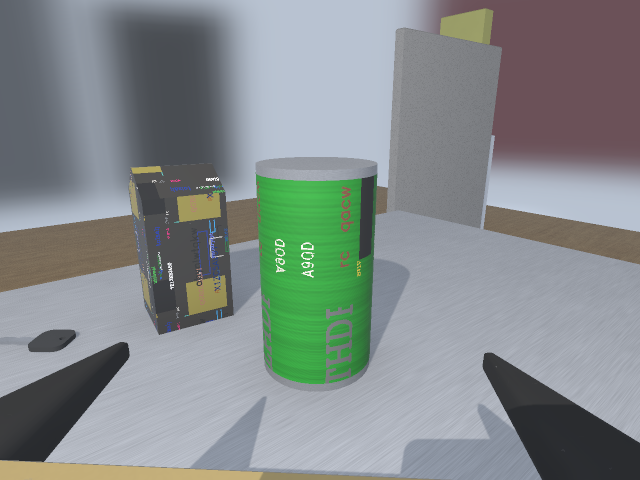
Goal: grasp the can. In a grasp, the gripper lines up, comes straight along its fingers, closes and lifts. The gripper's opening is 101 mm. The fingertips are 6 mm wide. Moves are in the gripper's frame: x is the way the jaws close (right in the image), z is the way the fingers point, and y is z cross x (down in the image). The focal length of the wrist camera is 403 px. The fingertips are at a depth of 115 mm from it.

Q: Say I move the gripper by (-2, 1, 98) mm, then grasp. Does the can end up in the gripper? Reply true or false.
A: false

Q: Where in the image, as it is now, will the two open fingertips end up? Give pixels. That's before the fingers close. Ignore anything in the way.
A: (219, 248) and (414, 251)
